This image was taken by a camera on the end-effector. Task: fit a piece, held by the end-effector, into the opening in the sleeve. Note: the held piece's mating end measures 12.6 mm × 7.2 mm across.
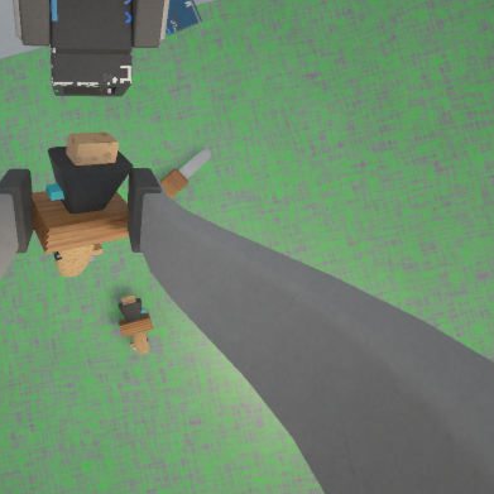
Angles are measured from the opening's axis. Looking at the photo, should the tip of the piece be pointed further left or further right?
It should be pointed further left.
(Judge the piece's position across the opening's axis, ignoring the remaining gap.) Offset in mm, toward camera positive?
3.2 mm
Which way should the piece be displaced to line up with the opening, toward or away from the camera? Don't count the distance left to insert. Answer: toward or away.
away
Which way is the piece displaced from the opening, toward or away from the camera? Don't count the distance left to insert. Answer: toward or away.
toward
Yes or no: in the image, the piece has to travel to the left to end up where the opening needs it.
Yes
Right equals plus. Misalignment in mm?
1.0 mm
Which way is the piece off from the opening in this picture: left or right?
right
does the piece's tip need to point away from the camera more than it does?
yes
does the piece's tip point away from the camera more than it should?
no
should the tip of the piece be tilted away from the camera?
yes
